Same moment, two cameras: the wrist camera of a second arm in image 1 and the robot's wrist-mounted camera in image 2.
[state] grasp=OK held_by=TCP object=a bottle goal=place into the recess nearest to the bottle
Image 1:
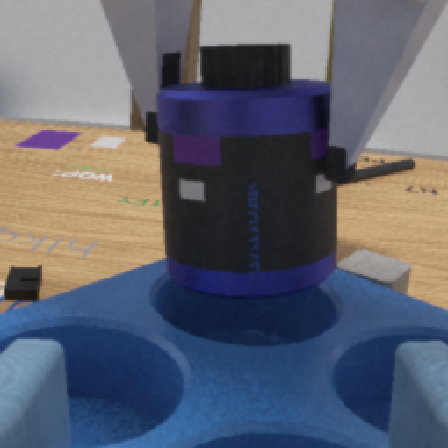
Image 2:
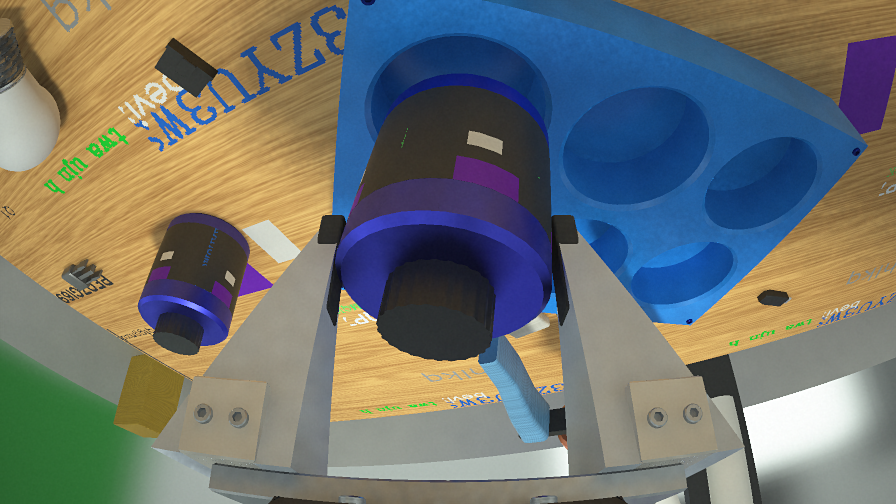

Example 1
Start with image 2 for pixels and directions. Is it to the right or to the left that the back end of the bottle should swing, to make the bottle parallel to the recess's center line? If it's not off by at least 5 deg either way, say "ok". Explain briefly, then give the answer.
Leading end at (465, 141)
50 mm back along its center line: (445, 263)
If it were straight, that would be at (469, 266)
The difference has a component of 24.5 px to the left
At about 3.89 px/mm, that's 24.5 / 3.89 = 6.3 mm
Its back end leans asin(6.3 / 50) = 7° that way, so its leading end points to the right
Answer: right
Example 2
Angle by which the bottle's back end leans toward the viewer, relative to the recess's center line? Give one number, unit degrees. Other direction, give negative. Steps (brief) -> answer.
If it were straight, the bottle would be seen about 40° from end-on
It's seen about 39° from end-on
Its back end leans 40 - 39 = 1° toward the viewer, so its leading end points away from the viewer
Answer: 1
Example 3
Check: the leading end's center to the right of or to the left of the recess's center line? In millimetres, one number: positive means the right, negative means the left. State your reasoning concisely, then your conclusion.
Leading end at (465, 141), recess at (458, 116)
Gap along the axis ≈ 11.1 mm
Pushed straight in, it lands at (464, 121)
Its miss has a component of 5.7 px to the right
Scale that way ≈ 2.92 px/mm
Offset = 5.7 / 2.92 = 2.0 mm
Answer: 2.0
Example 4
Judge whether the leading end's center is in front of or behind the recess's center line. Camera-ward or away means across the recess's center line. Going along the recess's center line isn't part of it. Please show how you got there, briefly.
Image 2: leading end at (465, 141), recess at (458, 116)
Image 1: leading end at (251, 269), recess at (246, 296)
Let g be the gap along the axis, d the offset away from image 2's camera, and s the offset to the right in image 2
s ≈ 1.9 mm
In image 2 it looks 8.3 mm out along the axis: 0.6 g + 0.8 d - 0.01 s = 8.3
In image 1 it looks 8.8 mm out along the axis: 0.9 g - 0.4 d - 0.18 s = 8.8
Solving: g = 11.1 mm, d = 2.1 mm
Answer: behind
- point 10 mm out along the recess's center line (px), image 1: (248, 269)
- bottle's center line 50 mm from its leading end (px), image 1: (247, 114)
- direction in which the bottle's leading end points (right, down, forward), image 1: [0.03, 0.97, 0.26]
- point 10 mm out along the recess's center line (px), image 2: (459, 134)
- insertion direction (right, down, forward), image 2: [0.00, -0.80, 0.61]
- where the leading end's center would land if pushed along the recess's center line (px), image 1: (249, 300)
